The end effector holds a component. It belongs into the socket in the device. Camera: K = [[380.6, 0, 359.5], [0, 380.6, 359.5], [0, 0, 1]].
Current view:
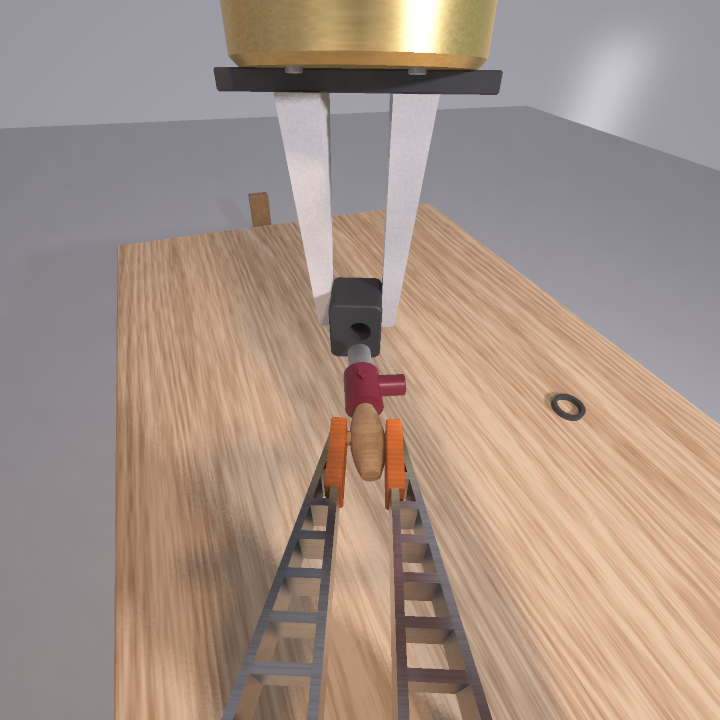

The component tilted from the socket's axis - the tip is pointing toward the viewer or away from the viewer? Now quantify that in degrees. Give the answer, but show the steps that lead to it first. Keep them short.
Tip at [358, 351]
50 mm back along its center line: [369, 458]
If it were straight, that would be at [353, 457]
The difference has a component of 1.0 px away from the viewer
At about 1.71 px/mm, that's 1.0 / 1.71 = 0.6 mm
Its back end leans asin(0.6 / 50) = 1° that way, so its tip points toward the viewer
Answer: toward, 1°
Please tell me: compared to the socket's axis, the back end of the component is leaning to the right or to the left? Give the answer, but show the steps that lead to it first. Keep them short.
Tip at [358, 351]
50 mm back along its center line: [369, 458]
If it were straight, that would be at [353, 457]
The difference has a component of 16.4 px to the right
At about 3.13 px/mm, that's 16.4 / 3.13 = 5.2 mm
Its back end leans asin(5.2 / 50) = 6° that way, so its tip points to the left
Answer: right
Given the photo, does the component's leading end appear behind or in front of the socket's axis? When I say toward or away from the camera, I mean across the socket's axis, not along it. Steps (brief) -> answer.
Tip at [358, 351], socket at [359, 332]
Gap along the axis ≈ 8.0 mm
Pushed straight in, it lands at [359, 339]
Its miss has a component of 7.1 px away from the viewer
Scale that way ≈ 1.8 px/mm
Offset = 7.1 / 1.8 = 3.9 mm
Answer: behind
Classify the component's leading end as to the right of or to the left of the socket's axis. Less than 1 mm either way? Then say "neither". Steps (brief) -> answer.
Tip at [358, 351], socket at [359, 332]
Gap along the axis ≈ 8.0 mm
Pushed straight in, it lands at [359, 339]
Its miss has a component of 0.5 px to the right
Scale that way ≈ 2.35 px/mm
Offset = 0.5 / 2.35 = 0.2 mm
Answer: neither
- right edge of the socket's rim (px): [371, 332]
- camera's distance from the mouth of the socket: 16.1 cm
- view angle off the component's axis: 43°
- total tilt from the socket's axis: 6°
